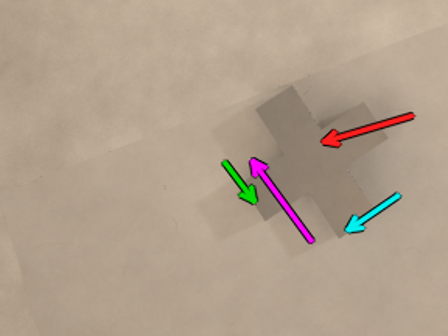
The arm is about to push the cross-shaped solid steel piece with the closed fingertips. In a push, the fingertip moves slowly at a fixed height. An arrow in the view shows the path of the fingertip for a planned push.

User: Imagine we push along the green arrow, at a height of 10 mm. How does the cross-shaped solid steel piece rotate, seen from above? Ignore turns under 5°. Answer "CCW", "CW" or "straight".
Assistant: CCW
